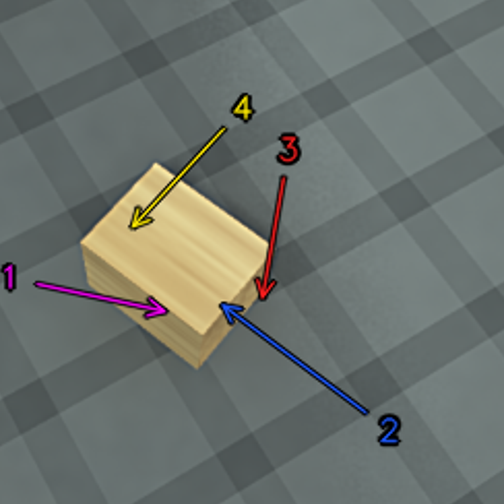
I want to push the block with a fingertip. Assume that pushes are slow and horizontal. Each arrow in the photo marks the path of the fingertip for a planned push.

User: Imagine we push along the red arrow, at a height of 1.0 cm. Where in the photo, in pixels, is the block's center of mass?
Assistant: (176, 267)

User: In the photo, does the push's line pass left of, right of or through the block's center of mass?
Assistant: Right of it

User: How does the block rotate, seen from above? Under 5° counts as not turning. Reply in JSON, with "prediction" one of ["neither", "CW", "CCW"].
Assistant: {"prediction": "CW"}
